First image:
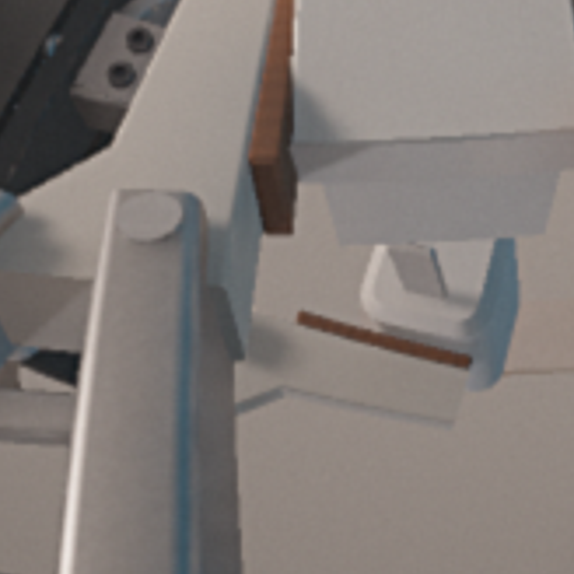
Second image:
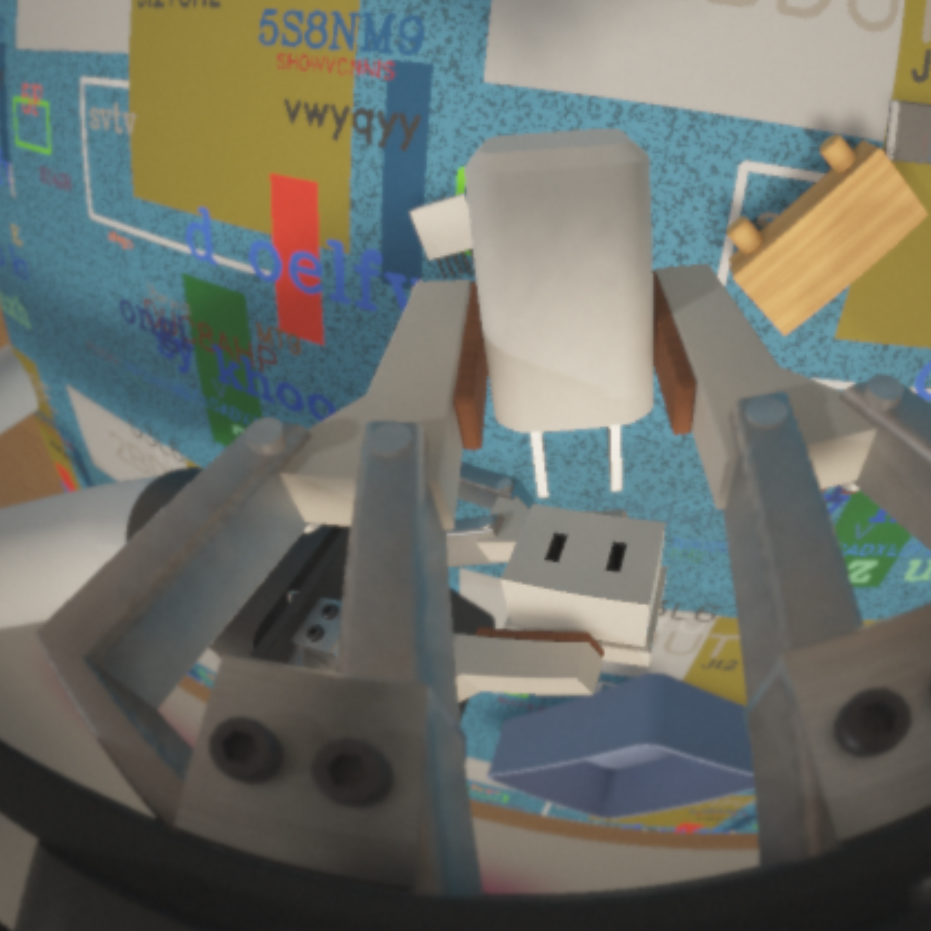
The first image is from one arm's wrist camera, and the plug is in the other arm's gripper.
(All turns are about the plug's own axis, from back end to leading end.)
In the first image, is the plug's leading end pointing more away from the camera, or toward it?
Toward
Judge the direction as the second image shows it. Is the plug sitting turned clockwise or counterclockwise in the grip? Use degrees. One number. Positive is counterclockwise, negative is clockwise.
0
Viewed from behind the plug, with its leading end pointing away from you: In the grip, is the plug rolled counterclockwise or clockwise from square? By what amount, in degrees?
0 deg
